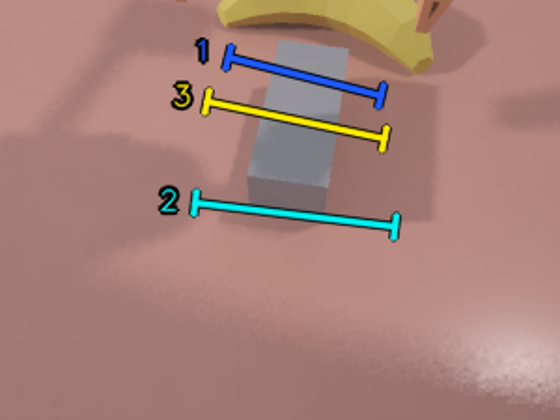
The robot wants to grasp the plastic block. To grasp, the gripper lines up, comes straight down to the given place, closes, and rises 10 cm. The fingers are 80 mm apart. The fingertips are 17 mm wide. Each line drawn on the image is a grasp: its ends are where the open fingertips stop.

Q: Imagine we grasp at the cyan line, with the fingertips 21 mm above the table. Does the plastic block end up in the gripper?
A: No
